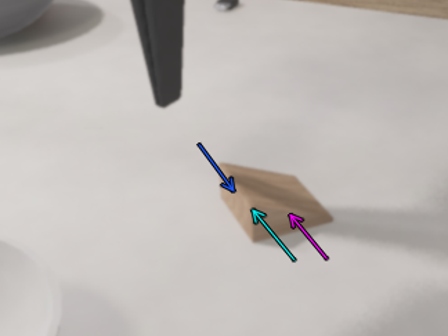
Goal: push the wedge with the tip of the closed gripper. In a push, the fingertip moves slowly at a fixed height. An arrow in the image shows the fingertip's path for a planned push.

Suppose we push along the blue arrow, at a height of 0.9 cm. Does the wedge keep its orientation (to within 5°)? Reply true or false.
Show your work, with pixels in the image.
The push goes from (199, 144) to (233, 190).
In the image, it goes mostly down.
The center of mass is at (265, 199).
The push's line passes left of the center of mass.
Pushing down, left of the center of mass, turns it counterclockwise.
Answer: false
